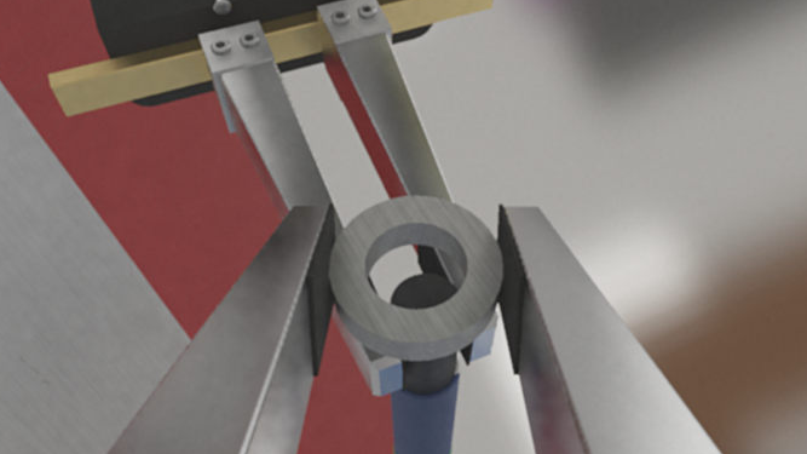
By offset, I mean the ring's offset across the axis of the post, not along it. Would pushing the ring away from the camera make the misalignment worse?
No

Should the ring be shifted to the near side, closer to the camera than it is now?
No

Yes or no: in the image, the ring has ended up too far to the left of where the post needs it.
Yes

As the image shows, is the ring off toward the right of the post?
No
